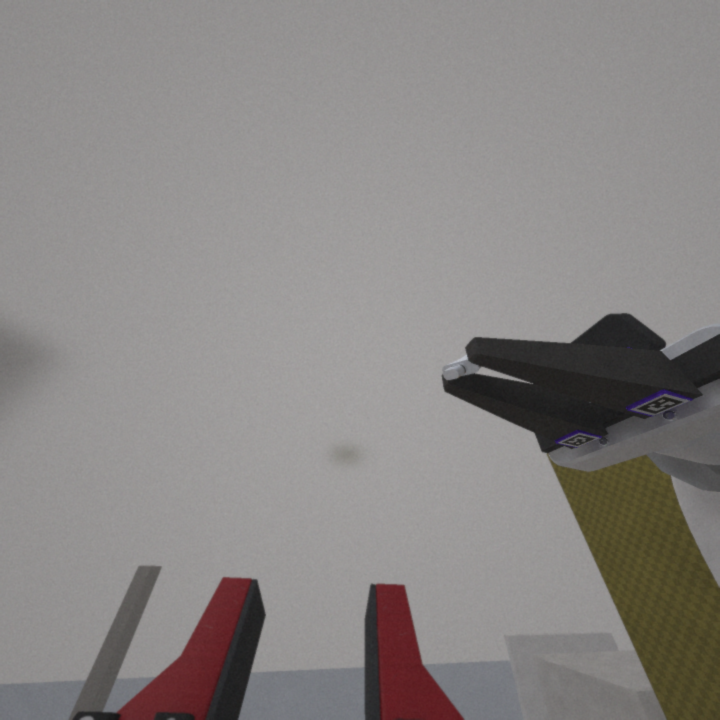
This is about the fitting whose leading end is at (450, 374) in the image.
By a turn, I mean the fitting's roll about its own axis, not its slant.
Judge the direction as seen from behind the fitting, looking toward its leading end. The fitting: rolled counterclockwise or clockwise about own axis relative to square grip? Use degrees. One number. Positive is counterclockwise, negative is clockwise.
28
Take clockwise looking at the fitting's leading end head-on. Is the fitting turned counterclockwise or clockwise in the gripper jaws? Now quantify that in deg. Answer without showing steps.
Clockwise, 28°
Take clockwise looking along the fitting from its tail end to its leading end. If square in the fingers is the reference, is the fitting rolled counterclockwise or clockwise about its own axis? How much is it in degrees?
Counterclockwise, 28°
